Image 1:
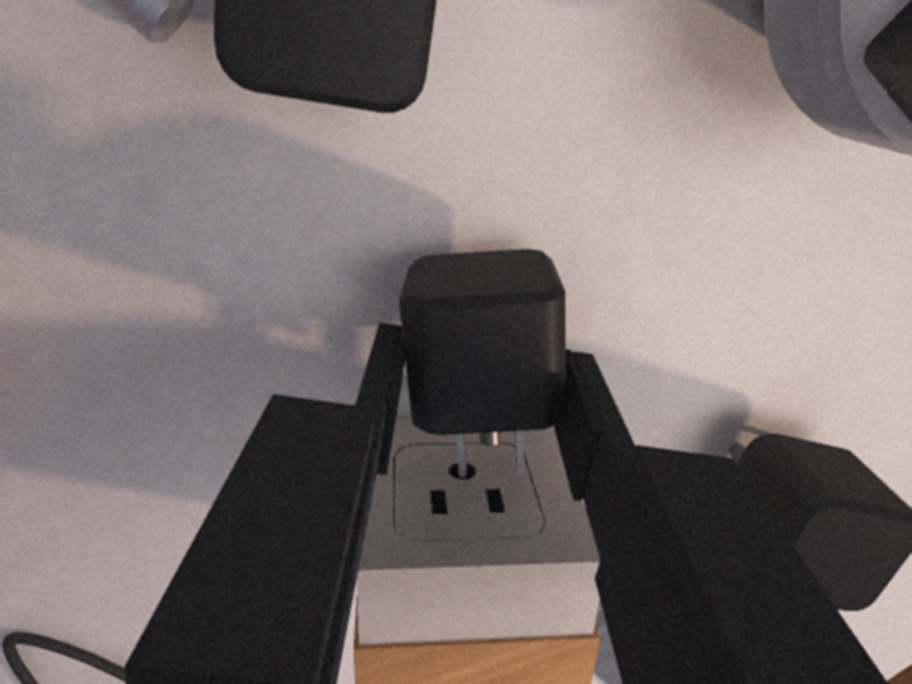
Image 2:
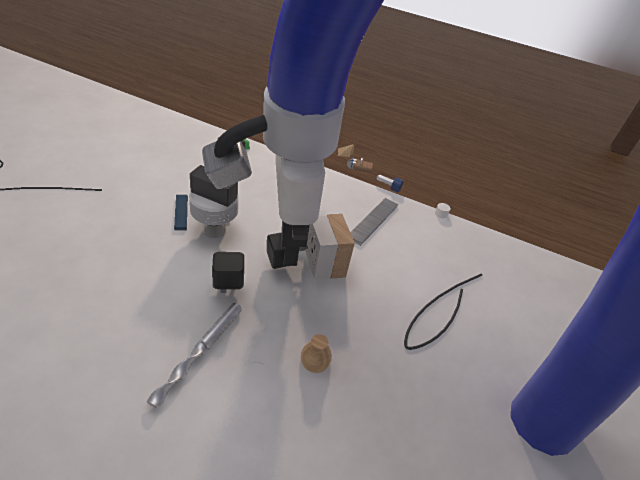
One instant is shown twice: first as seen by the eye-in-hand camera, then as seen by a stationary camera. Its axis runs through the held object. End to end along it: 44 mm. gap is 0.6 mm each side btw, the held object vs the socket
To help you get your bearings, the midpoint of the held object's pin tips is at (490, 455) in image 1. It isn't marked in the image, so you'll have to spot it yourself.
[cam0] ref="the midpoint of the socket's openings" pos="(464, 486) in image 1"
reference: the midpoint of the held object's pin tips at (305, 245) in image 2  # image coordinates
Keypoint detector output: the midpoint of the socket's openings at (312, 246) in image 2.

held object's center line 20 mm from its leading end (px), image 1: (486, 377)
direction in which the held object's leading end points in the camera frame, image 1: [0.07, 0.92, 0.39]
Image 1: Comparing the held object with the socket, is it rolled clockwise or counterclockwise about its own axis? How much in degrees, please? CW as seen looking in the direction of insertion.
5.9 degrees clockwise
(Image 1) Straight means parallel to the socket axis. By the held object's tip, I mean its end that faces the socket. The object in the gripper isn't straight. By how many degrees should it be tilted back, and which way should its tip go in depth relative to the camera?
2.6°, tip away from the camera
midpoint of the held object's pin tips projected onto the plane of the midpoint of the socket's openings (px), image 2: (311, 244)
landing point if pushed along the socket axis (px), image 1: (489, 479)
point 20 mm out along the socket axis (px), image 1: (468, 412)
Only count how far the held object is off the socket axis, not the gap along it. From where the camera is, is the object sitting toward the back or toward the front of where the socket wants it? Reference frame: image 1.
back
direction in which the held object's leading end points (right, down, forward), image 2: [0.94, -0.18, 0.29]
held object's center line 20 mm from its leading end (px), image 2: (289, 248)
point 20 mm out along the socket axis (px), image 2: (296, 248)
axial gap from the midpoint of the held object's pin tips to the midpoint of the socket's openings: 0.0068 m
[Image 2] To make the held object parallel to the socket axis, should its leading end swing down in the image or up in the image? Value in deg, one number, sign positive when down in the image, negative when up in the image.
6.6
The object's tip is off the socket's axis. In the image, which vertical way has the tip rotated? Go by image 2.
Up
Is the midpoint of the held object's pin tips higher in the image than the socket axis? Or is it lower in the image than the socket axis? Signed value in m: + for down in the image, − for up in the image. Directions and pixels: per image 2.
-0.0026
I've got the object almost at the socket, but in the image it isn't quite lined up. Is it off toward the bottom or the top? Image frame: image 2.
top
